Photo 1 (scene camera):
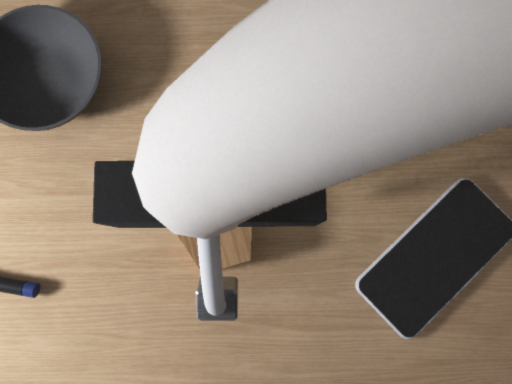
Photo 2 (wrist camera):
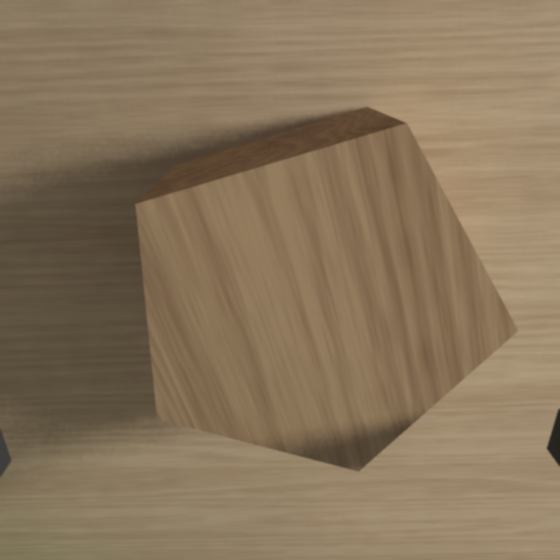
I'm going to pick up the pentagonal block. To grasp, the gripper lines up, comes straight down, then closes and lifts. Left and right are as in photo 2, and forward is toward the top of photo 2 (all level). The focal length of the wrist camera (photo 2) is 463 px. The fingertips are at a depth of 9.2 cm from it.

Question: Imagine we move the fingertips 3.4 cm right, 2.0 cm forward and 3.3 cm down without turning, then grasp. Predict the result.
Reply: A finger hits the pentagonal block on the way in.

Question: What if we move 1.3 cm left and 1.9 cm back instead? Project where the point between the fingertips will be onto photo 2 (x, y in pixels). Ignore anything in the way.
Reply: (218, 503)

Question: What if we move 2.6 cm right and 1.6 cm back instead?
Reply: (399, 489)
